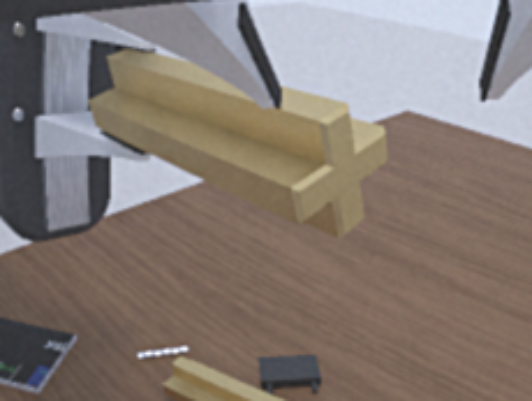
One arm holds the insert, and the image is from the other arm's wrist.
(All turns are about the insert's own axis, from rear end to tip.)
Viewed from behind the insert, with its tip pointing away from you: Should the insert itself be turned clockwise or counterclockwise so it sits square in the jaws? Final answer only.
Counterclockwise
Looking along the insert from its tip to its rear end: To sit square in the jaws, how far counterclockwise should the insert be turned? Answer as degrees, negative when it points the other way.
-19
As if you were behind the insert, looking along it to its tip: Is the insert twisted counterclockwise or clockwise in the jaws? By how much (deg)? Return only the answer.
19° clockwise
